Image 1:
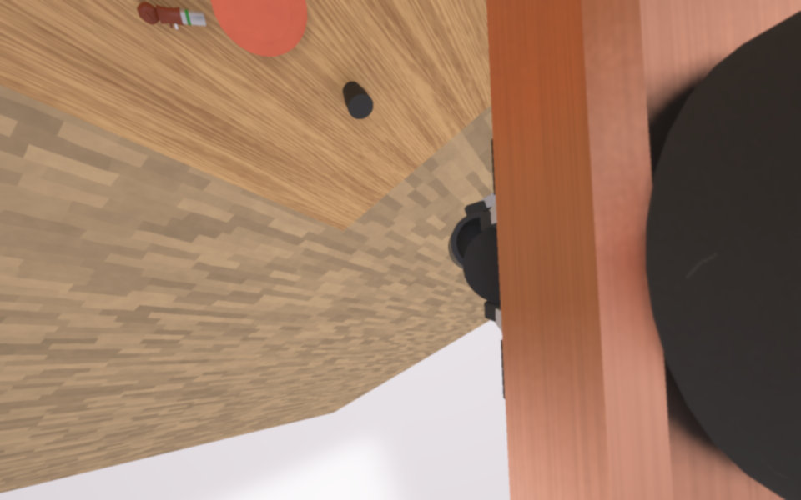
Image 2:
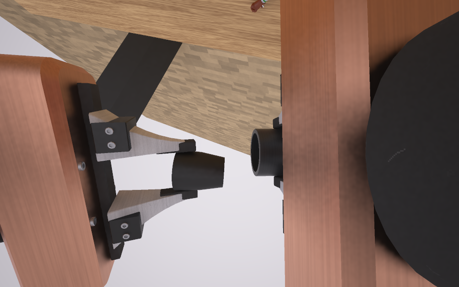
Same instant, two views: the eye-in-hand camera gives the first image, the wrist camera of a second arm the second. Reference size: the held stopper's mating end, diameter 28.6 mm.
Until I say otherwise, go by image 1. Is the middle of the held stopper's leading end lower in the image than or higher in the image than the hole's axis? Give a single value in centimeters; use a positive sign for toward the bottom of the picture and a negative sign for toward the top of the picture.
+1.6
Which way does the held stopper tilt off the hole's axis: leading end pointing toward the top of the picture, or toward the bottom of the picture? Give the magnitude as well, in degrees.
down, 4°
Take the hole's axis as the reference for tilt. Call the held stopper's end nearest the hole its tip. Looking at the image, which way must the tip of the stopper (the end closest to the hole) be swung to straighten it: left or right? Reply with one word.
left
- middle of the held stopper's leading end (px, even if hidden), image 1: [490, 269]
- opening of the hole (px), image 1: [482, 242]
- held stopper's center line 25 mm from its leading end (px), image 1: [498, 266]
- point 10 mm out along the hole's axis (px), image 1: [484, 240]
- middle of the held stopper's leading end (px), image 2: [223, 172]
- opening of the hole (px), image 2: [254, 152]
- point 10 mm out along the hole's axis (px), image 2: [241, 152]
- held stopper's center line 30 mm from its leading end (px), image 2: [183, 169]
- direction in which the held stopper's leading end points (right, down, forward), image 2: [1.00, 0.07, 0.07]
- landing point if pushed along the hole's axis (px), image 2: [253, 171]
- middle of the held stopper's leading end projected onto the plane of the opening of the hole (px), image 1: [483, 269]
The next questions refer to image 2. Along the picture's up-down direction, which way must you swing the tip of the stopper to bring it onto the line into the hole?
Upward
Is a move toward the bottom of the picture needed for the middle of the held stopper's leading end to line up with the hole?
no
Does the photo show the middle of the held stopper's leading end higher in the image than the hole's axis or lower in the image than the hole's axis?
lower
